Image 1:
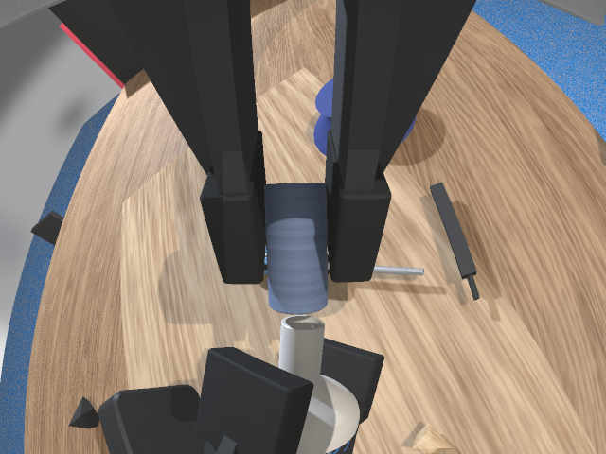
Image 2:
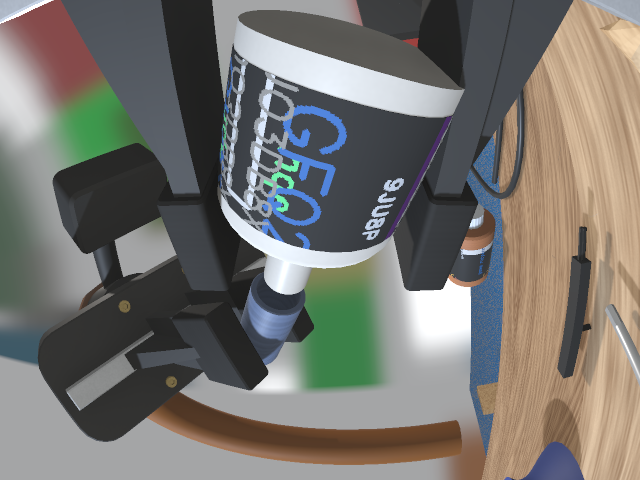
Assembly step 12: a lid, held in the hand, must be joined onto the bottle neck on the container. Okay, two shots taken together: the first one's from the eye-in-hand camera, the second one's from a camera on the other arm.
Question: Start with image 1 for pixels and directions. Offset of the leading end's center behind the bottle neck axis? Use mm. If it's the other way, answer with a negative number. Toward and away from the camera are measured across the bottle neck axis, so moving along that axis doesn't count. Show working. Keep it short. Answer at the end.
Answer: Image 1: leading end at (298, 304), bottle neck at (303, 322)
Image 2: leading end at (278, 291), bottle neck at (285, 276)
Let g be the gap along the axis, d the offset away from image 1's camera, and s the offset to the right in image 1
s ≈ -1.5 mm
In image 1 it looks 4.3 mm out along the axis: 0.93 g + 0.36 d = 4.3
In image 2 it looks -0.6 mm across the axis (right is positive): 0.9 d + 0.43 s = -0.6
Solving: g = 4.6 mm, d = 0.1 mm
=> 0.1
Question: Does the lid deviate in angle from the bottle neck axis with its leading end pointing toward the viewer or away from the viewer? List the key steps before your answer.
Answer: If it were straight, the lid would be seen about 72° from end-on
It's seen about 70° from end-on
Its tail end leans 72 - 70 = 2° toward the viewer, so its leading end points away from the viewer
=> Away
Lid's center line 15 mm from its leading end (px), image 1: (296, 242)
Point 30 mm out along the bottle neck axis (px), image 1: (312, 198)
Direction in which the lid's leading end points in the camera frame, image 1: [0.02, 0.99, 0.10]
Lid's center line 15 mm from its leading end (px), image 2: (266, 323)
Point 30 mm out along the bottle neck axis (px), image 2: (269, 334)
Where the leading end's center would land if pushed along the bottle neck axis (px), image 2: (281, 280)
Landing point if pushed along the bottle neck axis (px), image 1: (297, 321)
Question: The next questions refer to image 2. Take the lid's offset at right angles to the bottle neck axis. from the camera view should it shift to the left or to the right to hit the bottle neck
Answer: to the right
